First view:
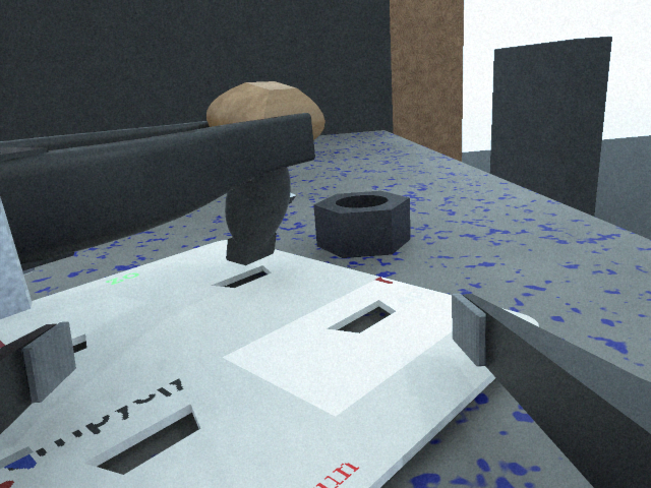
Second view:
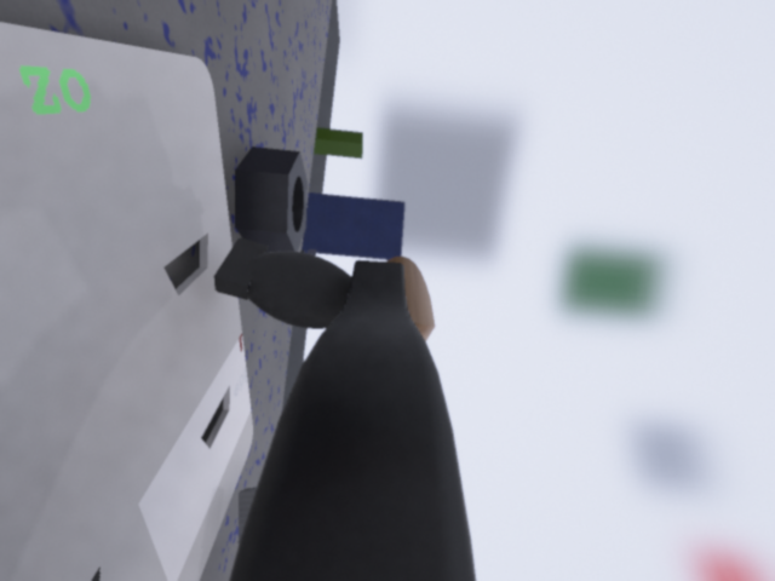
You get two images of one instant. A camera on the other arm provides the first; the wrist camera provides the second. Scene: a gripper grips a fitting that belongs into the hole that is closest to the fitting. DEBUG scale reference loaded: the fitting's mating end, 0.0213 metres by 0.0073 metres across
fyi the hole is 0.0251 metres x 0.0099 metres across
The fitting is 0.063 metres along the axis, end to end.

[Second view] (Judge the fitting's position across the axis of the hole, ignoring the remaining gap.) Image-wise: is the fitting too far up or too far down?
Too far up
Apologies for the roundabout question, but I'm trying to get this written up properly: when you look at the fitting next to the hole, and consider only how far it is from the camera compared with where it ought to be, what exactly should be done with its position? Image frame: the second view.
Move it closer to the camera
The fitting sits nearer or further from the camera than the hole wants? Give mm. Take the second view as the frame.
Further, 3.9 mm.
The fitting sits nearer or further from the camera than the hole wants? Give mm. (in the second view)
Further, 3.9 mm.
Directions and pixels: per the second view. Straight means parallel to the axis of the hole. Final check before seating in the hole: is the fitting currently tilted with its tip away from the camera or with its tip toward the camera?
It is tilted with its tip 10° toward the camera.
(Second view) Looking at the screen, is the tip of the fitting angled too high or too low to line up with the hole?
Too high
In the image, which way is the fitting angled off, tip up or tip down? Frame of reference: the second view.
Tip up
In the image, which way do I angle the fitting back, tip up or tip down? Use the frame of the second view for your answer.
Tip down
